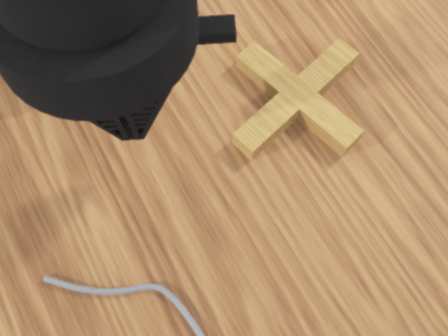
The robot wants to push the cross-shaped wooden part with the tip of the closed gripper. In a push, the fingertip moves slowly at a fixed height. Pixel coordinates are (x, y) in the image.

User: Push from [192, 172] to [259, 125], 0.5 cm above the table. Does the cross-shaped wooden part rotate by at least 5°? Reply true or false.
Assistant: false
